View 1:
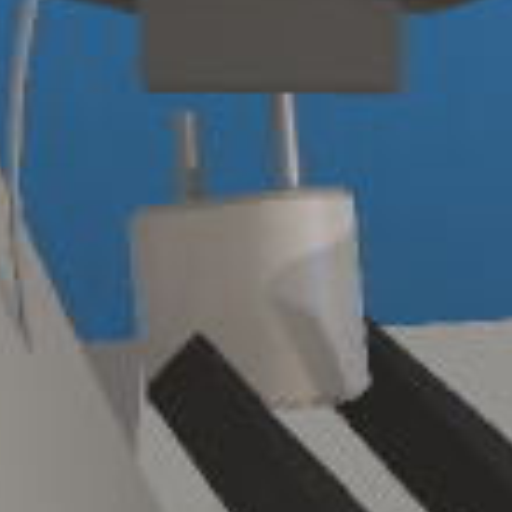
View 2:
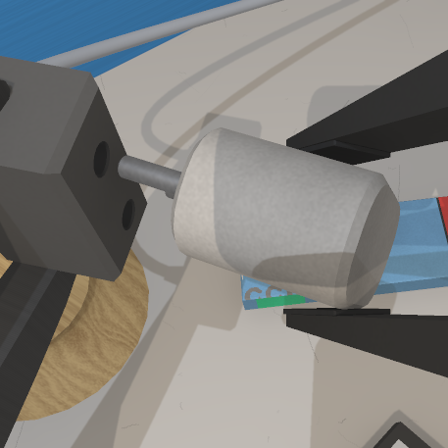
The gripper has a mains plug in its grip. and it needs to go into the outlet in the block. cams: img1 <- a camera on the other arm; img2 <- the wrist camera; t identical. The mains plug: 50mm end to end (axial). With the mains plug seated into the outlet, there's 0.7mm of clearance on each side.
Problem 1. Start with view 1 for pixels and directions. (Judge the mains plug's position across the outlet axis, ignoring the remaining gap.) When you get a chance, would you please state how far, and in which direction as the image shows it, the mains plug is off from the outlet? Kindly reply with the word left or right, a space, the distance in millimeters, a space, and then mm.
left 5.5 mm

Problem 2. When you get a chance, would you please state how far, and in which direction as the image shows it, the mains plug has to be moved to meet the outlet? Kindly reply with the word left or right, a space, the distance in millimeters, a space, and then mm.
right 5.5 mm

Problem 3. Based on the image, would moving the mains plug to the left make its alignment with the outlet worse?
Yes

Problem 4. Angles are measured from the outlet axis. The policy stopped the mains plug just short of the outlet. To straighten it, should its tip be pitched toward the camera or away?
Its tip should be pitched toward the camera.

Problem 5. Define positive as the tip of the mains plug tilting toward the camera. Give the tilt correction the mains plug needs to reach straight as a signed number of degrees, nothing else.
12

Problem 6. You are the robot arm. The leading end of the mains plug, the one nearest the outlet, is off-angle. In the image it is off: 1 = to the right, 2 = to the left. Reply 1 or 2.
2

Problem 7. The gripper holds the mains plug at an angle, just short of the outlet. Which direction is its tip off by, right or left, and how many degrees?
Left, 5 degrees

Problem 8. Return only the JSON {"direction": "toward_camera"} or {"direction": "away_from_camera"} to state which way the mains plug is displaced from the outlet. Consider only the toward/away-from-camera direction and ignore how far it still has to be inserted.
{"direction": "away_from_camera"}

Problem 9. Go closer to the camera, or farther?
Closer.

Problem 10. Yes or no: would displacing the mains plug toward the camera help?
Yes
